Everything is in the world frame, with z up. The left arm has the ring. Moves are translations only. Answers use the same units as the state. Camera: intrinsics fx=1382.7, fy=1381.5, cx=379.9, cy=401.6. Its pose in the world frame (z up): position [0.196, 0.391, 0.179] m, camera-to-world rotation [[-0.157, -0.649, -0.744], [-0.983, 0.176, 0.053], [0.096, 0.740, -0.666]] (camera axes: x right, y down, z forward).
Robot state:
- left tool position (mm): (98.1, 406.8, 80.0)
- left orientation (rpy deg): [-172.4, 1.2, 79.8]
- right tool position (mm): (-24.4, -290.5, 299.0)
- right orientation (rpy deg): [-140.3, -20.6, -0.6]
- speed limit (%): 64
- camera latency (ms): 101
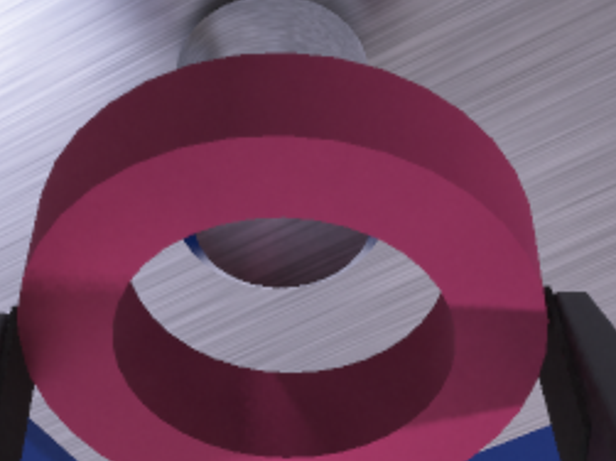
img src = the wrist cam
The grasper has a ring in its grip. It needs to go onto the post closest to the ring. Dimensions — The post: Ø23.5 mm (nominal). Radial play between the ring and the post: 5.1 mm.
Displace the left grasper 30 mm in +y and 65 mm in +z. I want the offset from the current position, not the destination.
(0.0, 30.0, 65.0)
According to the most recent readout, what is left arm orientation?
[-172.4, 1.2, 79.8]
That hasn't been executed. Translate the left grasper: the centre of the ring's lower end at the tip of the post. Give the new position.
(96.7, 407.1, 71.9)
